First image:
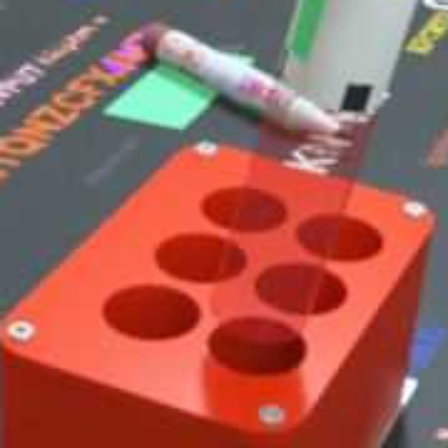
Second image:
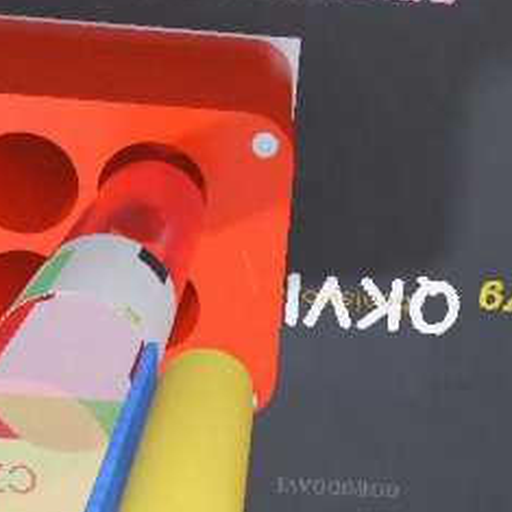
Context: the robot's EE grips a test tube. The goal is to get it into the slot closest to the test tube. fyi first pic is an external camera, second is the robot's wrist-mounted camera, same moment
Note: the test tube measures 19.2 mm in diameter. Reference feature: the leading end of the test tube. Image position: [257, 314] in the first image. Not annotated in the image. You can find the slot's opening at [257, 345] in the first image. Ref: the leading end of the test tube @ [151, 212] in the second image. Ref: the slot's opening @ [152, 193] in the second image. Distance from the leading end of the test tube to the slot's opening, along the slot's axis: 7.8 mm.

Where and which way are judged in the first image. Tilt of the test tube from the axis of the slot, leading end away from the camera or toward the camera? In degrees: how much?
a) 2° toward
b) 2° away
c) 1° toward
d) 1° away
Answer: b

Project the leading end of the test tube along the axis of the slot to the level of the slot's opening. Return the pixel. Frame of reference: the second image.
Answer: [155, 196]

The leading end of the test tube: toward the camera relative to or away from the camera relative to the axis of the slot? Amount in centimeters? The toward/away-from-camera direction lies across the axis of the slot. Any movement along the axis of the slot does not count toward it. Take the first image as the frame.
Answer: 0.05 cm toward

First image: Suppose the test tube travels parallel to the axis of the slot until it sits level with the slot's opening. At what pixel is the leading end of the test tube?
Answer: [253, 346]

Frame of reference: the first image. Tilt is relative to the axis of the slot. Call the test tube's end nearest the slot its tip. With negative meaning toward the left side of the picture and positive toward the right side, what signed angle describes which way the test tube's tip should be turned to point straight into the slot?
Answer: +9°

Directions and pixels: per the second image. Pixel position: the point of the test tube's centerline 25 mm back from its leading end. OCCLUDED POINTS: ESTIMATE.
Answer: [132, 249]

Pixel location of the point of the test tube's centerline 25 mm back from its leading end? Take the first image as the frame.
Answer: [289, 211]

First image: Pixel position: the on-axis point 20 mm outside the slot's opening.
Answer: [266, 261]

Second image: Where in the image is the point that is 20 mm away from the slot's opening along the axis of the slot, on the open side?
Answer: [139, 238]
